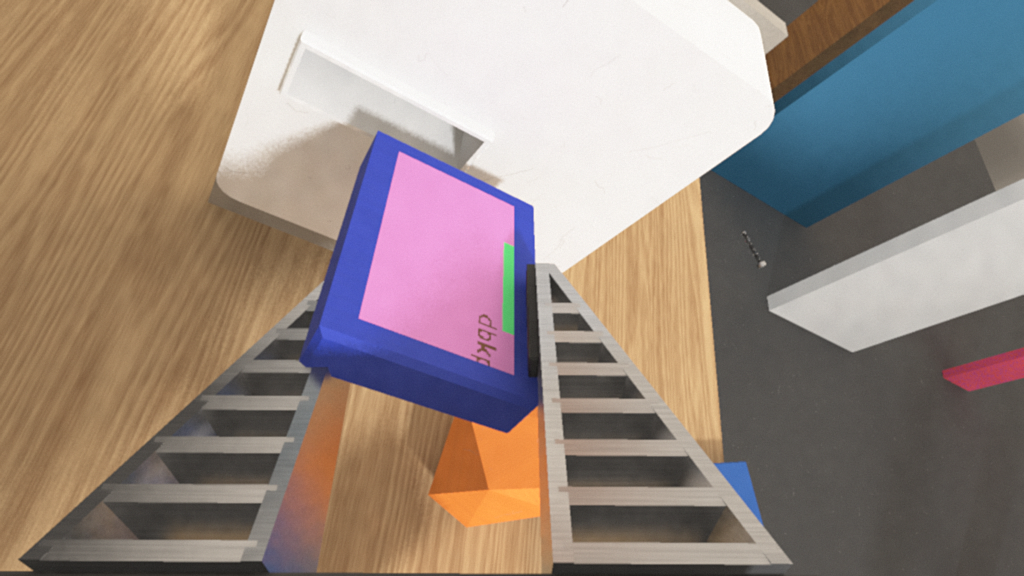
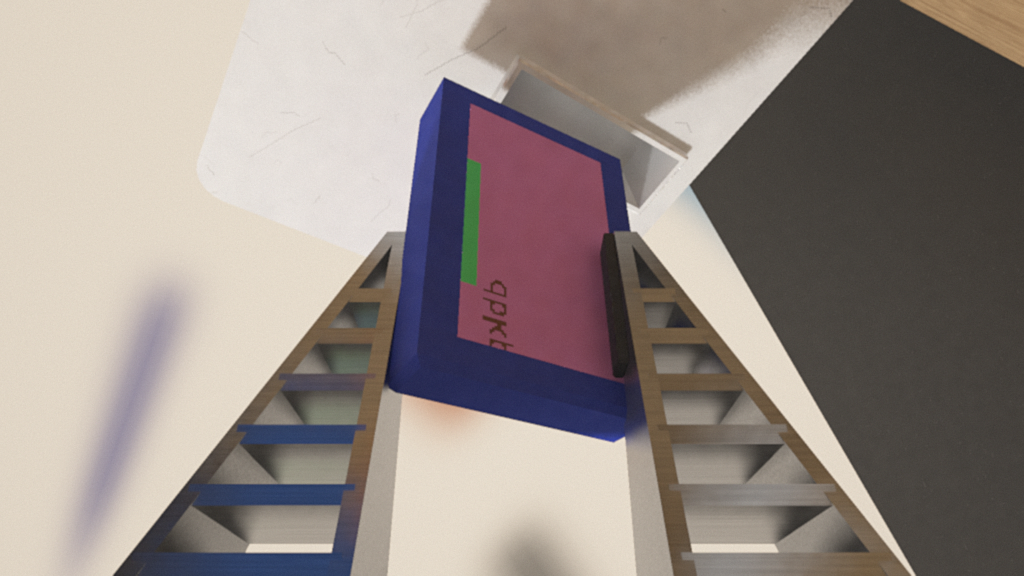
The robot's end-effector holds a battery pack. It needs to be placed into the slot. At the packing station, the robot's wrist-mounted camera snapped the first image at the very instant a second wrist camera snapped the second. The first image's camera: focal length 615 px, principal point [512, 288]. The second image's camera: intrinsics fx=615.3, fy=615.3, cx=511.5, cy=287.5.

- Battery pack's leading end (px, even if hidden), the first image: [449, 184]
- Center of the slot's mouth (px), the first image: [388, 118]
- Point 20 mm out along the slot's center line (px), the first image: [369, 185]
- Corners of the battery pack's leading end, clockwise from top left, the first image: [381, 133], [527, 204], [508, 228], [367, 162]
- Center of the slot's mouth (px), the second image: [585, 145]
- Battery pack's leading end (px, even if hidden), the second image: [523, 136]
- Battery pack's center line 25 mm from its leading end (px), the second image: [525, 234]
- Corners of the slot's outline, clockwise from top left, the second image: [521, 69], [679, 161], [639, 208], [484, 128]
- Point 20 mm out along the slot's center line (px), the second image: [604, 194]
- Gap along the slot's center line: 10.7 mm
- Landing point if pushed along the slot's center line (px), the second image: [517, 111]
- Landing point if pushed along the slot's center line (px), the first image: [456, 150]
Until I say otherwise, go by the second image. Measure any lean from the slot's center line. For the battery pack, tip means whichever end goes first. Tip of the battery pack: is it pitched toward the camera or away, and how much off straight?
Toward, 12°
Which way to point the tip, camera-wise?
Away from the camera.
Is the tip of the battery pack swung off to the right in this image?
Yes.
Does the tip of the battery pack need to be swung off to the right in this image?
No.
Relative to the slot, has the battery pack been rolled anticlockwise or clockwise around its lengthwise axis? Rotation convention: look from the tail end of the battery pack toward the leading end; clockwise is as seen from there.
Anticlockwise
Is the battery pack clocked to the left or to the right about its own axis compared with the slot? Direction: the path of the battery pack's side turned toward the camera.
Left
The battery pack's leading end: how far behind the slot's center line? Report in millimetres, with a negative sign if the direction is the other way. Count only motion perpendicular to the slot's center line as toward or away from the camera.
-12.7
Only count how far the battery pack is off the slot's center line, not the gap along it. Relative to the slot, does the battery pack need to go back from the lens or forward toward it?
Back from the lens, 12.7 mm.
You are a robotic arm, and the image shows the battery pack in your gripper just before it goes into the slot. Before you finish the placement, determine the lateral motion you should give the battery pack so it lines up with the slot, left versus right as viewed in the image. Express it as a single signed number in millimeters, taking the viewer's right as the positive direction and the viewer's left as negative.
+11.7 mm
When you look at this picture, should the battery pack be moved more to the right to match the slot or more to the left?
right
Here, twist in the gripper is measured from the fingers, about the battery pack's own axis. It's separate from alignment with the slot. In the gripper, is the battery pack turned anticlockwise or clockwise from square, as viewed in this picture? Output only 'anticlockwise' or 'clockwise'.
clockwise
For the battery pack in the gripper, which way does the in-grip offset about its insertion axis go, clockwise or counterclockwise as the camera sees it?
clockwise
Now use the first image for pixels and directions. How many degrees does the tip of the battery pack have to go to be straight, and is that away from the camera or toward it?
15°, toward the camera
